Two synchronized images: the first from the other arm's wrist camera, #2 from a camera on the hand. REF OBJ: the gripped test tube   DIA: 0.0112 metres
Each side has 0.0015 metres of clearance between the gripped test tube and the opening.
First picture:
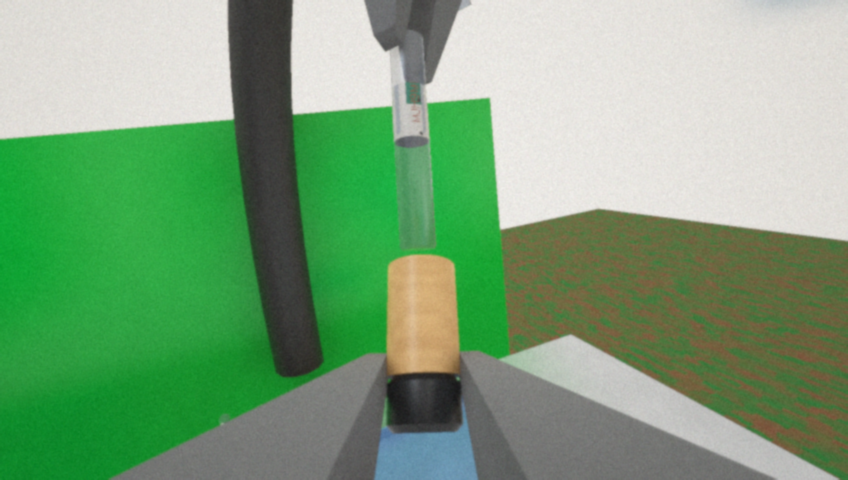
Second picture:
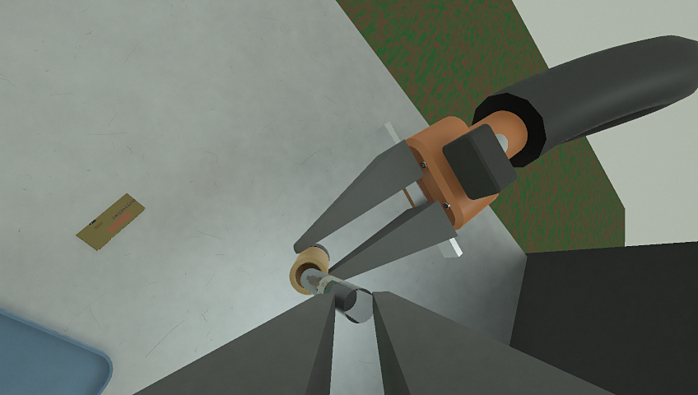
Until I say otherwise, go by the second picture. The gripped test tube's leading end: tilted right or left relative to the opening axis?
left

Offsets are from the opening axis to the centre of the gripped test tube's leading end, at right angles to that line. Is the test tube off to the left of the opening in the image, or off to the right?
It's off to the right.

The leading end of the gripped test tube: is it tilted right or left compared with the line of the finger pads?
left

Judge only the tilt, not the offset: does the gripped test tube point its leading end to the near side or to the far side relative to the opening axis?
far side

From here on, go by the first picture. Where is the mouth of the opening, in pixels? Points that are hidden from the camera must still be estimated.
(421,268)

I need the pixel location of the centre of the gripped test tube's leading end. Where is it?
(418,249)

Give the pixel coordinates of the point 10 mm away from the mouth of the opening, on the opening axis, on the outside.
(420,238)

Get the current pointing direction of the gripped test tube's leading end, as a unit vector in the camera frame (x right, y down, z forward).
[0.06, 0.99, -0.11]

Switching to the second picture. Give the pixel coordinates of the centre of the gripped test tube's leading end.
(310,279)

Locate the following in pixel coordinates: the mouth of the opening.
(308,276)

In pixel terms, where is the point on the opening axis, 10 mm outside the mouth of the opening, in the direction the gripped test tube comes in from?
(306,281)

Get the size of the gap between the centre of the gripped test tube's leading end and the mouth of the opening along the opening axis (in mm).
6 mm

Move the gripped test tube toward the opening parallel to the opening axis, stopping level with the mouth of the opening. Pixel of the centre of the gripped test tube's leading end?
(311,276)

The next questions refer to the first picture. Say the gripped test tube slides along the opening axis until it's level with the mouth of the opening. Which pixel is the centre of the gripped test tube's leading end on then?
(418,266)

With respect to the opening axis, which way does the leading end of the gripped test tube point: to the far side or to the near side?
far side

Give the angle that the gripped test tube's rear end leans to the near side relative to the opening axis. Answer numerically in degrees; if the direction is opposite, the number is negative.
20

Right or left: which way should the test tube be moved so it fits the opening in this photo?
right

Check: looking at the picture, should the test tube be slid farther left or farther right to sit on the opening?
Farther right
